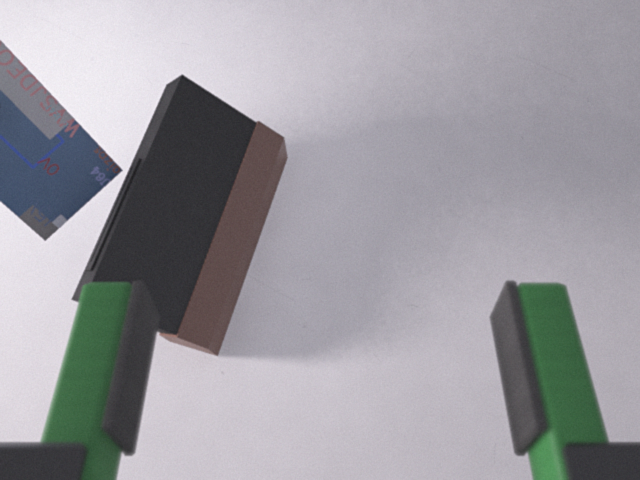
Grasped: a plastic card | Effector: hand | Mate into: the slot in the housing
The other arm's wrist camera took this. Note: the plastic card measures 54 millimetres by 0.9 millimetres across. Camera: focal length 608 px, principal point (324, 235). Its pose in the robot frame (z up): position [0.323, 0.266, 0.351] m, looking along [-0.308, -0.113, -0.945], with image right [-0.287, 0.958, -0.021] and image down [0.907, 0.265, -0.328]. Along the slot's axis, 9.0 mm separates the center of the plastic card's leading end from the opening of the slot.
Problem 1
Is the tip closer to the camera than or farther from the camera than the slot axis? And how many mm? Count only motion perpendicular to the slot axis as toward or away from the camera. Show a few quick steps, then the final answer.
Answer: Tip at (85, 204), slot at (112, 212)
Gap along the axis ≈ 9.0 mm
Pushed straight in, it lands at (100, 212)
Its miss has a component of 10.3 px farther from the camera
Scale that way ≈ 0.49 px/mm
Offset = 10.3 / 0.49 = 21.0 mm
Answer: Farther, 21.0 mm

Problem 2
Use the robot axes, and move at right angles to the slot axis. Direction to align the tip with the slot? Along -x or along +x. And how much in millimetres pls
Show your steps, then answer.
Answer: Move down in the image ≈ -2.3 mm, along [0.97, -0.15, -0.17]
Move farther from the camera ≈ -21.1 mm, along [-0.23, -0.64, -0.73]
x: -2.3 × 0.97 + -21.1 × -0.23 = 2.6 mm
Answer: +x, 2.6 mm

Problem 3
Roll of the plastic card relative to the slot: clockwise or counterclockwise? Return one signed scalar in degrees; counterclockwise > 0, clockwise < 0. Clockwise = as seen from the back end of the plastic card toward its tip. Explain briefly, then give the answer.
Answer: Across its tip, its midline runs from (47, 239) to (121, 172)
Matched to the slot, that would run from (51, 241) to (115, 171)
So it's rolled about 17° clockwise
Answer: -17

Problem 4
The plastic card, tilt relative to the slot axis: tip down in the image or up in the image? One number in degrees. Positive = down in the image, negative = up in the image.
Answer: 19

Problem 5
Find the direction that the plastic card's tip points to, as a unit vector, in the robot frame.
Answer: [0.29, 0.59, -0.75]

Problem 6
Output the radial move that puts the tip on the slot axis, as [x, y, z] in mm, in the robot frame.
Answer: [2.7, 13.9, 15.9]

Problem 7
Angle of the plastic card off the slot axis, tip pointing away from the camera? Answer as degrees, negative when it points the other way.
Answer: 6

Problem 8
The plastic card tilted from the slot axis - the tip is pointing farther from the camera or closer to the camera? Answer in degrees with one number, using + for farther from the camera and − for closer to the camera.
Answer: 6
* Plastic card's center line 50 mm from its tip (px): (10, 132)
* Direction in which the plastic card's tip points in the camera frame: [0.50, 0.67, 0.55]
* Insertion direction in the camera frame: [0.74, 0.41, 0.54]
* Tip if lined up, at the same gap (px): (95, 205)
